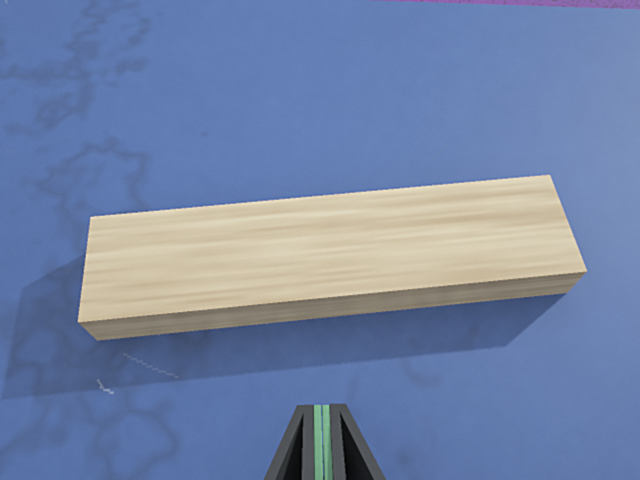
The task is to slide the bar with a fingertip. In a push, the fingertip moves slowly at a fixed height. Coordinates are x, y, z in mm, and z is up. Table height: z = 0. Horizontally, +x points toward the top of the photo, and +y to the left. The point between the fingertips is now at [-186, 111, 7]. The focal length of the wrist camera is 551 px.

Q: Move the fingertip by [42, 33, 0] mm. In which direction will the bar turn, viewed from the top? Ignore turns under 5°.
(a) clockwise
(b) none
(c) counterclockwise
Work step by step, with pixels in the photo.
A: The push goes from [322, 438] to [190, 265].
In the photo, it goes mostly up.
The center of mass is at [330, 255].
The push's line passes left of the center of mass.
Pushing up, left of the center of mass, turns it clockwise.
Answer: a
